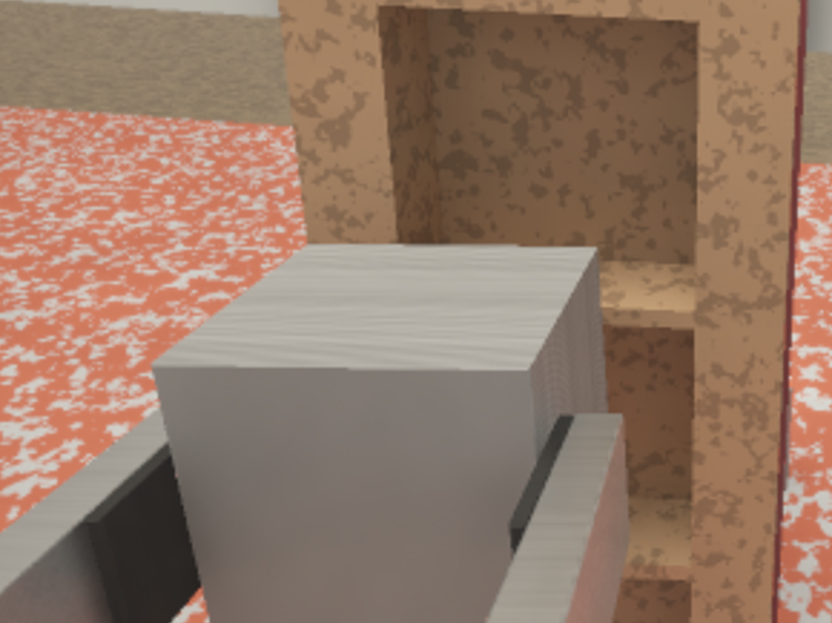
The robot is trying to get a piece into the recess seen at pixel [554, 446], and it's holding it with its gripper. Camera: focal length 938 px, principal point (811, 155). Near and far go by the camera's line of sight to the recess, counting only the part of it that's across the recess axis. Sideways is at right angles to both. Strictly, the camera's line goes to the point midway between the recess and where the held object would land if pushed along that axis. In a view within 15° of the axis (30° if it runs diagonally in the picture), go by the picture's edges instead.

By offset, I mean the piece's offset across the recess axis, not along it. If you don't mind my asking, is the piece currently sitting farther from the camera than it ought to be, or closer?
closer
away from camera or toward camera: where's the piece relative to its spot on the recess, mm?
toward camera, 14.3 mm
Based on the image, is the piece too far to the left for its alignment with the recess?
Yes
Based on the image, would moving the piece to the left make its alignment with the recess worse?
Yes
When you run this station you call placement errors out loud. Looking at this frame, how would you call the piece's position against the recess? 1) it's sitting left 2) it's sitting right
1
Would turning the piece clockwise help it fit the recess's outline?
Yes.
